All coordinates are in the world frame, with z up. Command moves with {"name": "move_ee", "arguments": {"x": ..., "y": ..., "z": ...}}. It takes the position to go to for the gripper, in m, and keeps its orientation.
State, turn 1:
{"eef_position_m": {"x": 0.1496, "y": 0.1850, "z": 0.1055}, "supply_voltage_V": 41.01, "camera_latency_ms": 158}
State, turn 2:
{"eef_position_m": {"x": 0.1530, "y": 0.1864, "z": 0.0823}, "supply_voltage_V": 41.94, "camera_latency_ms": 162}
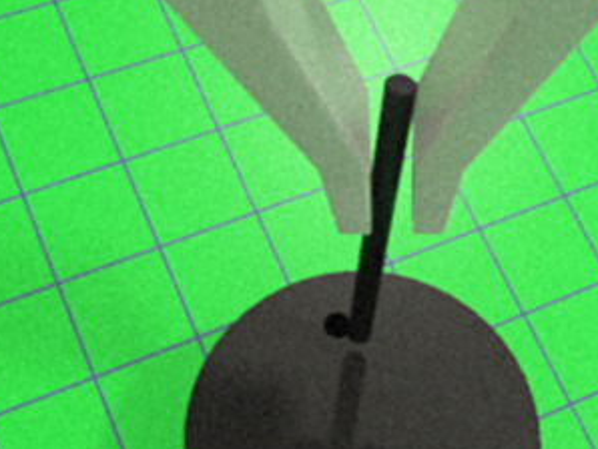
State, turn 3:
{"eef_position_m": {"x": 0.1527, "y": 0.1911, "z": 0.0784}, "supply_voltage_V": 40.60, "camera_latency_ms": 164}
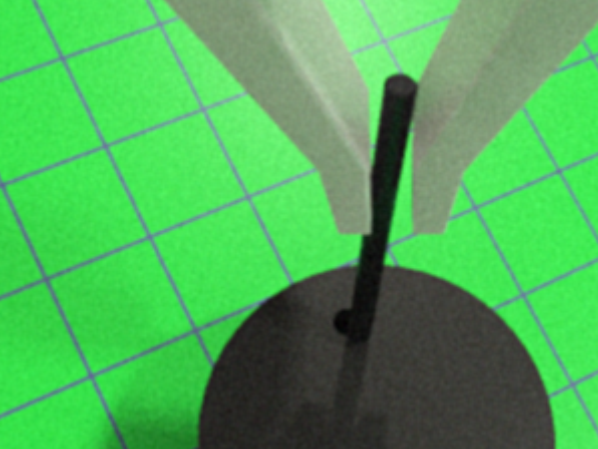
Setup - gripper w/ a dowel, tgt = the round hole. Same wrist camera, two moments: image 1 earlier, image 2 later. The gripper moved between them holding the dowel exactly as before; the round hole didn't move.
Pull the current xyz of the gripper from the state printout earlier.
{"x": 0.1527, "y": 0.1911, "z": 0.0784}
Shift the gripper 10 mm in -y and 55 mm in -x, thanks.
{"name": "move_ee", "arguments": {"x": 0.0977, "y": 0.1811, "z": 0.0784}}
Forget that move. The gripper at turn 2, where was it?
{"x": 0.1530, "y": 0.1864, "z": 0.0823}
